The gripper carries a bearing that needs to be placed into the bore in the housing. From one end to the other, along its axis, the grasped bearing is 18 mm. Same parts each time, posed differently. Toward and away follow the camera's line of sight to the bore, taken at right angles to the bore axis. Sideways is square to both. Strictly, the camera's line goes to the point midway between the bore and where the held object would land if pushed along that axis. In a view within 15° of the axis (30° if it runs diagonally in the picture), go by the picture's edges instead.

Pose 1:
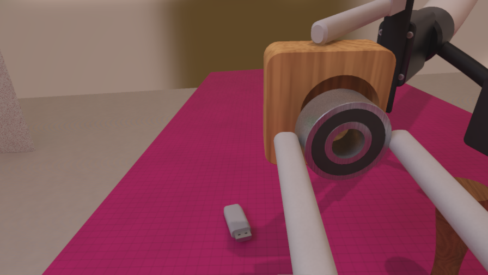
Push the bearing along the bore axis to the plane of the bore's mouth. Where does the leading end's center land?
(329, 119)

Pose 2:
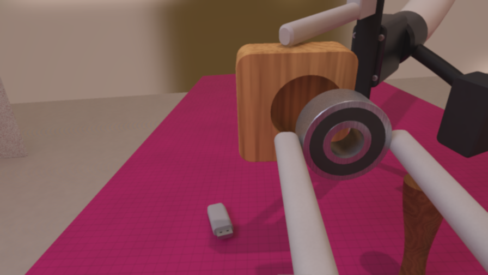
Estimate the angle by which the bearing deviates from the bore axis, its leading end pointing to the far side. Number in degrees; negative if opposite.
0
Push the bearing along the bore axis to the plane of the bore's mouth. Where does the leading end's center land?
(327, 114)

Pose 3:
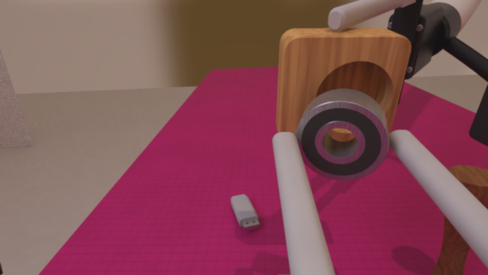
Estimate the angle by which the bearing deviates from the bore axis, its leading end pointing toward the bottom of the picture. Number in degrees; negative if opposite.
0
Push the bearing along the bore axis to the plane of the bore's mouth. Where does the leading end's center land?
(334, 114)

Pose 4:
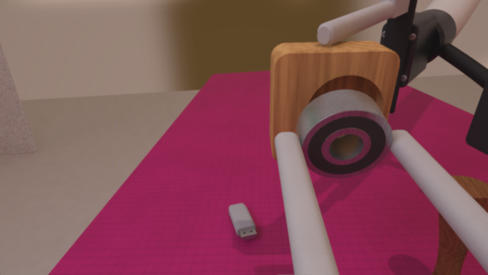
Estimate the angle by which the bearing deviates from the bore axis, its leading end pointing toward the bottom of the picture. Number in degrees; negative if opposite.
-10
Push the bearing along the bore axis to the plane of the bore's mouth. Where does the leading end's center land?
(330, 113)

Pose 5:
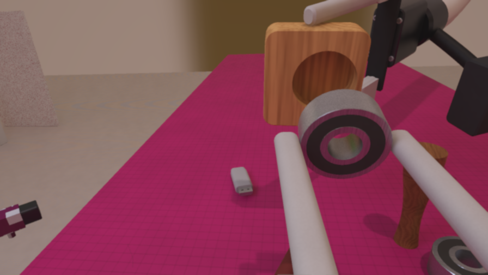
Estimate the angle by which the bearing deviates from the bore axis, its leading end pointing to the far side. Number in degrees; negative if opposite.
-4
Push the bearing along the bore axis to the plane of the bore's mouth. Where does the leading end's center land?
(324, 86)

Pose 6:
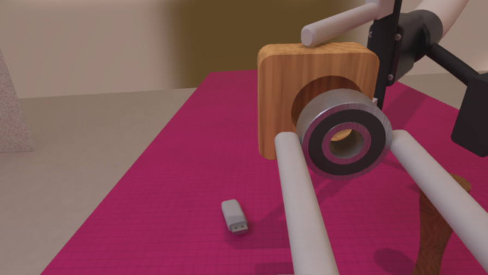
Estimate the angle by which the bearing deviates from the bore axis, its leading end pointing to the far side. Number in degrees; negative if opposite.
0
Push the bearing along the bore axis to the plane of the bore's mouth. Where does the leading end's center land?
(327, 111)
